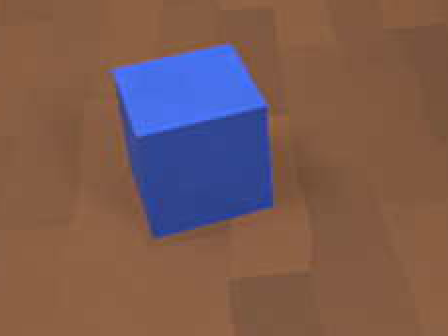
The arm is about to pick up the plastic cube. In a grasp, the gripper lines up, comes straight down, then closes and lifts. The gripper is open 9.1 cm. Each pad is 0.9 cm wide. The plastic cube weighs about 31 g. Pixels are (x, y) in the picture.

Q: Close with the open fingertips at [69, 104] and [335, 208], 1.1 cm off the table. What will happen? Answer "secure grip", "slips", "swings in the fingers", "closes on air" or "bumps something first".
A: secure grip
